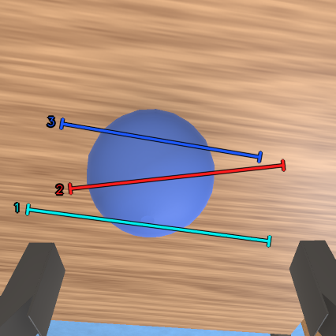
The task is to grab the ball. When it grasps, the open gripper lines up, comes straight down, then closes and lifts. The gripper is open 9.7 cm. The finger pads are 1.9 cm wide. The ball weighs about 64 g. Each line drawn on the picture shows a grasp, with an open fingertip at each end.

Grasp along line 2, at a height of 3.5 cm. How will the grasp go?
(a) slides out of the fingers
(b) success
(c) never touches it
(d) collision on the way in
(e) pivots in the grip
b
